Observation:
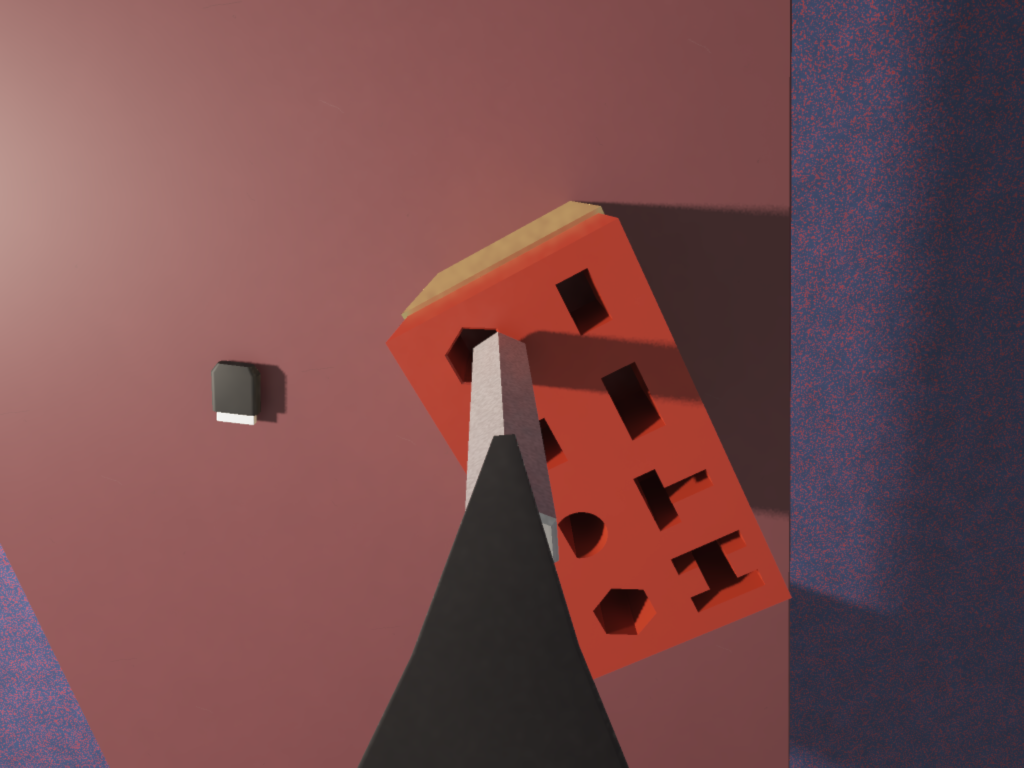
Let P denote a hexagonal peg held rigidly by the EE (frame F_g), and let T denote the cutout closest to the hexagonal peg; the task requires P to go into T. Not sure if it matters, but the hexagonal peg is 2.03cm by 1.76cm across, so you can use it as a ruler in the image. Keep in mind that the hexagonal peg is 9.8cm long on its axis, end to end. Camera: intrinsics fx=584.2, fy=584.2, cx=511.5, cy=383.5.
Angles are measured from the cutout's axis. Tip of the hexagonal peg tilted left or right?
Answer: Left

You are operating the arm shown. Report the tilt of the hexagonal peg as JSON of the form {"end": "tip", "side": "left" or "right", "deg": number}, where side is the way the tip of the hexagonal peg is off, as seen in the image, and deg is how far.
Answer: {"end": "tip", "side": "left", "deg": 3}

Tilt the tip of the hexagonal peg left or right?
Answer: Right

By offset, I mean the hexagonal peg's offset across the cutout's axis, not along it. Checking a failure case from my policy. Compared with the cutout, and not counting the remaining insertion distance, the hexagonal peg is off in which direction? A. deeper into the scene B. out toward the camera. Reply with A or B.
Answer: B

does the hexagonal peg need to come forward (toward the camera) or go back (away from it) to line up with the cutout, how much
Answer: back, 1.6 mm

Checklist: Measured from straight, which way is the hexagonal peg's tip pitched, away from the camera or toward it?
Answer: The tip is pitched 6° toward the camera.

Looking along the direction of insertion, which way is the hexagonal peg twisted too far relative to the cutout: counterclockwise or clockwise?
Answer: clockwise

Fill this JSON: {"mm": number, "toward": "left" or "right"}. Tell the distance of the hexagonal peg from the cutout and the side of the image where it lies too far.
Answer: {"mm": 7.4, "toward": "right"}

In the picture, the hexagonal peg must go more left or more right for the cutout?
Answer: More left
